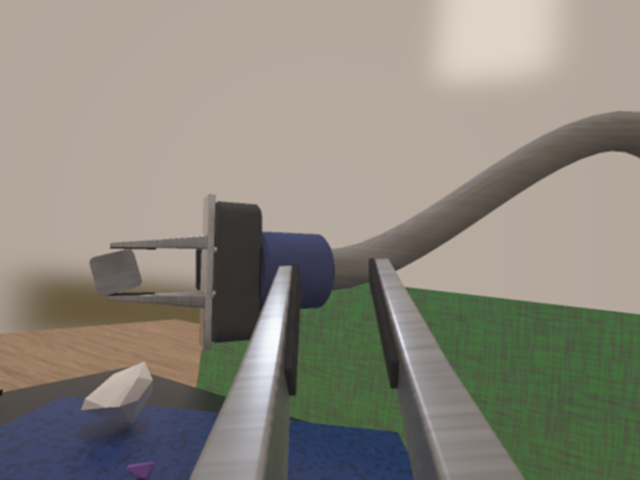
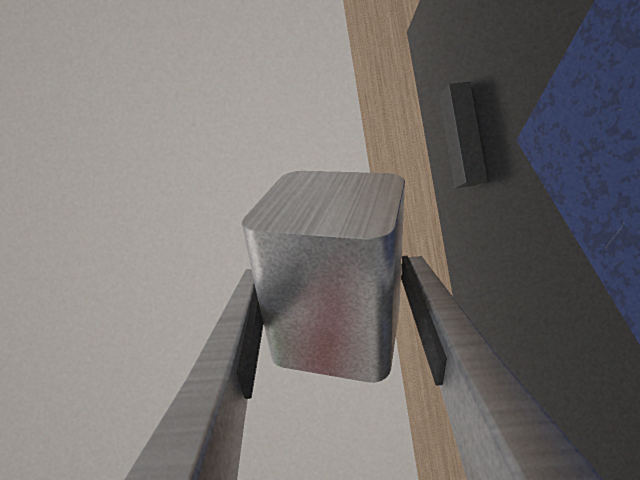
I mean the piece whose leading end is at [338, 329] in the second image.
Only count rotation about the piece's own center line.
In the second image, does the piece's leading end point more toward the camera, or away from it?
away
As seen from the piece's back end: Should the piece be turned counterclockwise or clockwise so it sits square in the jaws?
counterclockwise
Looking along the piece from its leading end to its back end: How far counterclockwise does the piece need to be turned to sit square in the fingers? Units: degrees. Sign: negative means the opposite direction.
-16
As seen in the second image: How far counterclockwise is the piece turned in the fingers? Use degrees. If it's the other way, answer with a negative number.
-16
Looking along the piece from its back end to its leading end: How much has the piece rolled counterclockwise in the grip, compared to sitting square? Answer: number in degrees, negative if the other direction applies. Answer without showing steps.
-16
